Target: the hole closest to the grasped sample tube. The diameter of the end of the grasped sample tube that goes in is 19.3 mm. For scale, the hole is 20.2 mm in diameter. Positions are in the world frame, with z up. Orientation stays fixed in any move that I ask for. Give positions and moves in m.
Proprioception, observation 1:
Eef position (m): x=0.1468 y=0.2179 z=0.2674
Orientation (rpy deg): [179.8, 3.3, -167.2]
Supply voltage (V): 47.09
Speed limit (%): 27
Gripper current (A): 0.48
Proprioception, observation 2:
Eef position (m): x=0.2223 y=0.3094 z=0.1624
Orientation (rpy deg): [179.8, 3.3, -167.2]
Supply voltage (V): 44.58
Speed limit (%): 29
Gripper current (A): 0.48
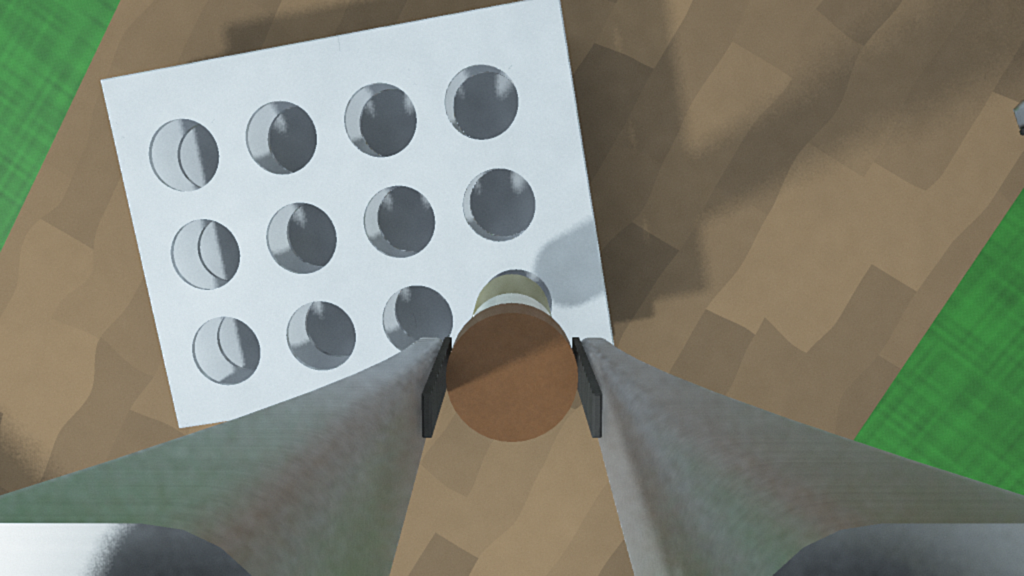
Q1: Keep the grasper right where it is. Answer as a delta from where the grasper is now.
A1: x=0.0000 y=0.0000 z=0.0000
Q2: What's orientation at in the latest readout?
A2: [179.8, 3.3, -167.2]
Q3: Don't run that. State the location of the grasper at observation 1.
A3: x=0.1468 y=0.2179 z=0.2674
